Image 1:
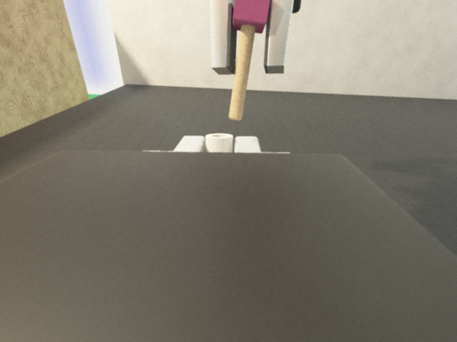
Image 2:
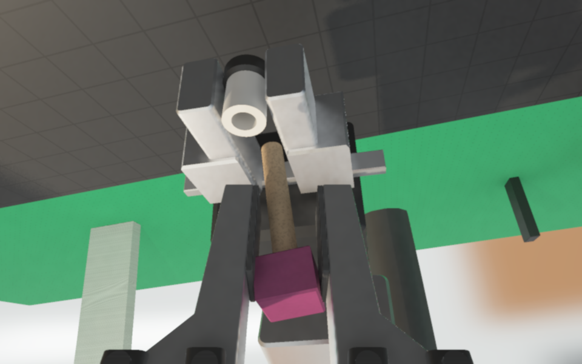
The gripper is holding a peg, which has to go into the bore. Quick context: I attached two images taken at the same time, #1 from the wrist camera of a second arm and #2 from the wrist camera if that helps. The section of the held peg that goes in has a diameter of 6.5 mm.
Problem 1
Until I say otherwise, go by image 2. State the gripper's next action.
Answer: Swing the peg's back end 7° to the left and 4° further from the camera, pivoting on its leading end. Move the peg 9.1 mm to the left and 1.3 mm nearer to the camera. Then guide it straight in.

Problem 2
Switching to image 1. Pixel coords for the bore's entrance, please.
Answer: [219, 135]

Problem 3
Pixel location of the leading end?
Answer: [235, 119]

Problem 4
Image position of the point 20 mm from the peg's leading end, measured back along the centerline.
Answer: [241, 76]

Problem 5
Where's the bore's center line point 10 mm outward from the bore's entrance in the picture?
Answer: [219, 116]

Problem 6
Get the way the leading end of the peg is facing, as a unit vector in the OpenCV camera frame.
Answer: [-0.13, 0.94, 0.30]

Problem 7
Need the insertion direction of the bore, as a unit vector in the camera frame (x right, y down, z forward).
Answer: [0.00, 0.95, 0.32]

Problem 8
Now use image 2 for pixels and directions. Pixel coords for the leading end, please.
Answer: [271, 147]

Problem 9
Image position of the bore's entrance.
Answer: [244, 121]

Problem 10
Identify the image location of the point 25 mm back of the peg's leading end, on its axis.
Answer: [280, 213]

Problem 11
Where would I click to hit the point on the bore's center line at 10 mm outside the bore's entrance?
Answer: [241, 145]

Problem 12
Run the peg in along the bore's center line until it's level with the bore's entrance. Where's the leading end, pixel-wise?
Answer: [272, 126]

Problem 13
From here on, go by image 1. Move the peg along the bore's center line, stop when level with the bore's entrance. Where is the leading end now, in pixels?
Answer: [234, 137]

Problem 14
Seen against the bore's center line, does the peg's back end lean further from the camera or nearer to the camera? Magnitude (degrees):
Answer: Further, 1°

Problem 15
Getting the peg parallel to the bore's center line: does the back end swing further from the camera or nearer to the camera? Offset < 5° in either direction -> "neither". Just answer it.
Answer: neither
